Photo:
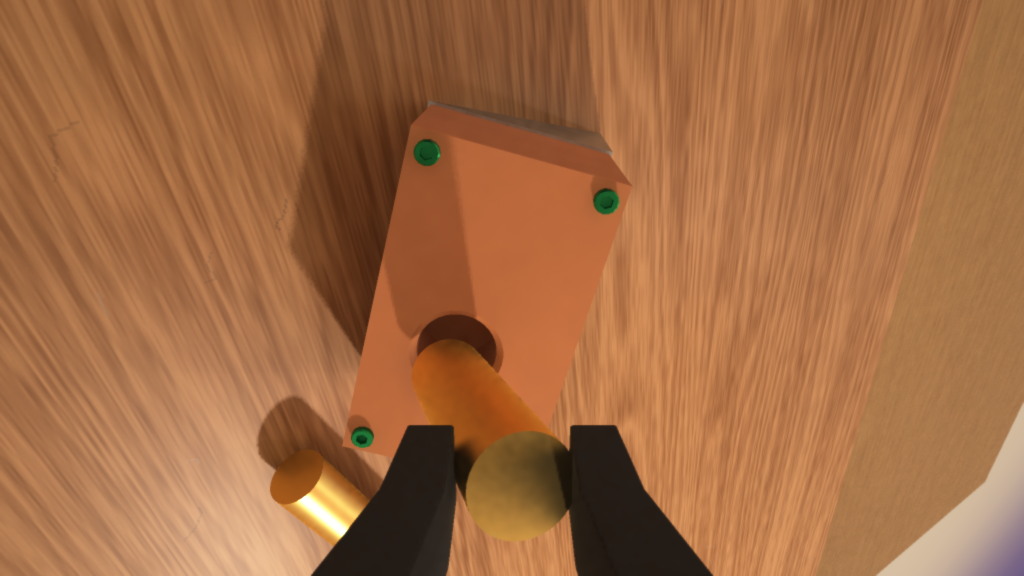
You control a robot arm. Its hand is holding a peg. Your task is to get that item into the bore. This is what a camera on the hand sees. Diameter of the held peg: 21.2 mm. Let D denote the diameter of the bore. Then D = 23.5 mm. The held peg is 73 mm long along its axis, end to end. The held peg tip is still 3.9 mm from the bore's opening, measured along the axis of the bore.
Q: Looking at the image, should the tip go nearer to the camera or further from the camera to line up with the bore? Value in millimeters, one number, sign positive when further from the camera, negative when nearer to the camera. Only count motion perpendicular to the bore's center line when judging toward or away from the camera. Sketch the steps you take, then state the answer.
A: Tip at (448, 375), bore at (456, 353)
Gap along the axis ≈ 3.9 mm
Pushed straight in, it lands at (449, 368)
Its miss has a component of 15.5 px further from the camera
Scale that way ≈ 3.04 px/mm
Offset = 15.5 / 3.04 = 5.1 mm
Answer: -5.1
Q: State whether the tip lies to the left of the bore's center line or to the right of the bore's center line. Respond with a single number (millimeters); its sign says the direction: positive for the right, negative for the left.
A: -1.1
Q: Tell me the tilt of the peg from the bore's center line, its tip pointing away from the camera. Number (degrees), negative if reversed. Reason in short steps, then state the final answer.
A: Tip at (448, 375)
50 mm back along its center line: (491, 439)
If it were straight, that would be at (428, 489)
The difference has a component of 50.0 px nearer to the camera
At about 3.83 px/mm, that's 50.0 / 3.83 = 13.1 mm
Its tail end leans asin(13.1 / 50) = 15° that way, so its tip points further from the camera
Answer: 15
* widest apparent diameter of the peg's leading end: 75 px
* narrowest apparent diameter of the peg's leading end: 69 px
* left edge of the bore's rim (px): (415, 347)
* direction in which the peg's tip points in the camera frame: [-0.28, -0.15, 0.95]
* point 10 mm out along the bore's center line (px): (453, 370)
